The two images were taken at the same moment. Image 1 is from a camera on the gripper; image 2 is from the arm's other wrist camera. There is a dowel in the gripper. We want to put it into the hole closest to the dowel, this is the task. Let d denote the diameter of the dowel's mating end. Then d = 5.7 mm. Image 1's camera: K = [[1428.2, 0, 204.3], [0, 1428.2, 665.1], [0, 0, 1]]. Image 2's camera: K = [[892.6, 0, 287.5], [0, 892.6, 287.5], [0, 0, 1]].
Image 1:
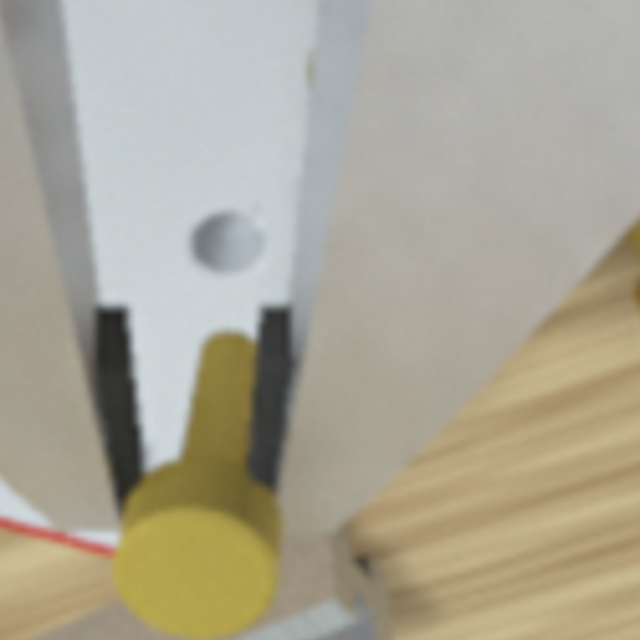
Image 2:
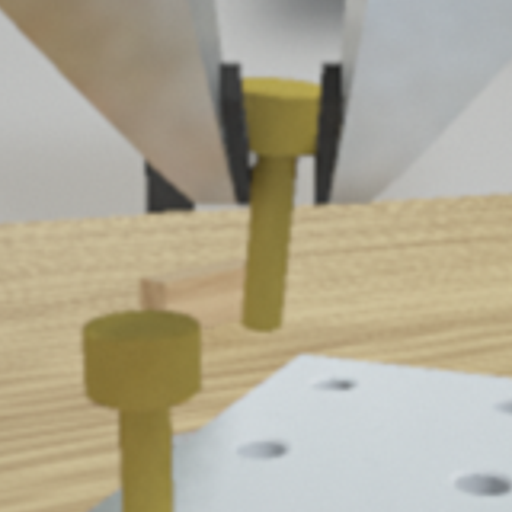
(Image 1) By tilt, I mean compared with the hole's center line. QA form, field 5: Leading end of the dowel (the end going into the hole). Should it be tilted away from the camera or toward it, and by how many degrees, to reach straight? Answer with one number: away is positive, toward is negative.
-9°
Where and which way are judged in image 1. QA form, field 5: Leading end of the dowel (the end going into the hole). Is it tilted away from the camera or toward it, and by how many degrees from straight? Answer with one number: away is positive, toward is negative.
9°
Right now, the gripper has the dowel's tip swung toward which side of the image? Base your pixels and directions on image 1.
Right
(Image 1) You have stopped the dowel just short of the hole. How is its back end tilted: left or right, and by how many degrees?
Left, 5°
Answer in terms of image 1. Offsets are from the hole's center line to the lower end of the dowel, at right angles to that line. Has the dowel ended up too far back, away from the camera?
No
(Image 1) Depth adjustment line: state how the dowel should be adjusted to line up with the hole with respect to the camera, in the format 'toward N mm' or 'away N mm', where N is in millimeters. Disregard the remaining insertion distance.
away 1.4 mm
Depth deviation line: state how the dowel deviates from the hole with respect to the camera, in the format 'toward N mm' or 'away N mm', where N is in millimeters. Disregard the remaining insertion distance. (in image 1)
toward 1.4 mm
